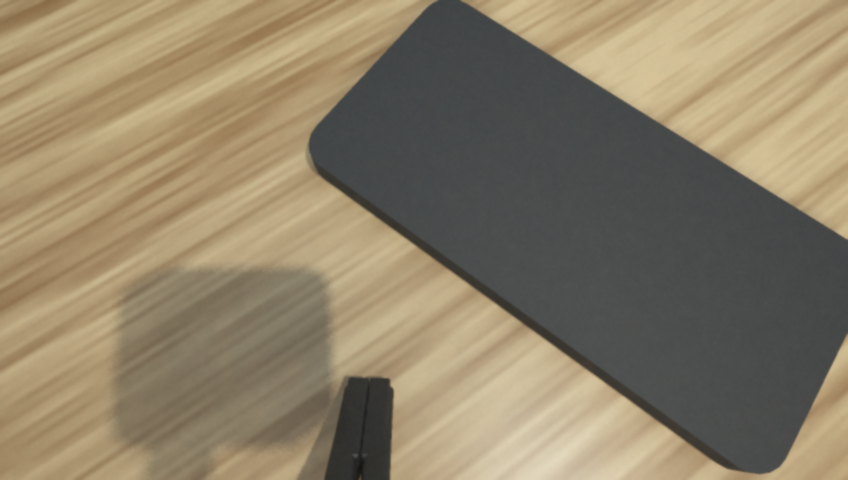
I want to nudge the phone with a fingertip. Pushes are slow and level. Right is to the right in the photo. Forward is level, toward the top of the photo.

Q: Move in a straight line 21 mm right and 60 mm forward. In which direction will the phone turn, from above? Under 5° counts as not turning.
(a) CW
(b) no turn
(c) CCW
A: a
